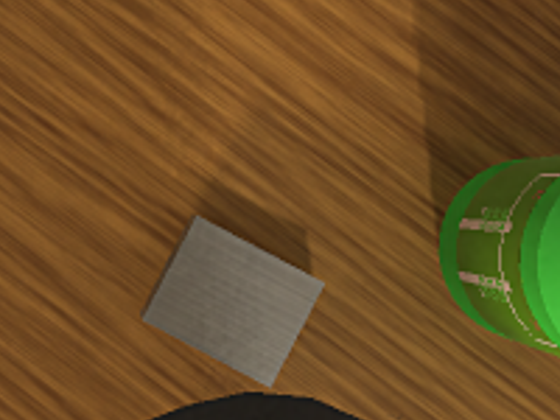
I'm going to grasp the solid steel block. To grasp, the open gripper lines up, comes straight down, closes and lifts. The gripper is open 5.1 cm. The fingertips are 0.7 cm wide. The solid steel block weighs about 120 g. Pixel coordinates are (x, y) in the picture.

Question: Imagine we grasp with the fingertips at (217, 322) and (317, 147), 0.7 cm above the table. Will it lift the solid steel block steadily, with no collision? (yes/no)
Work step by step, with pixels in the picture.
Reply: Way in: a finger hits the solid steel block at (208, 320).
Answer: no
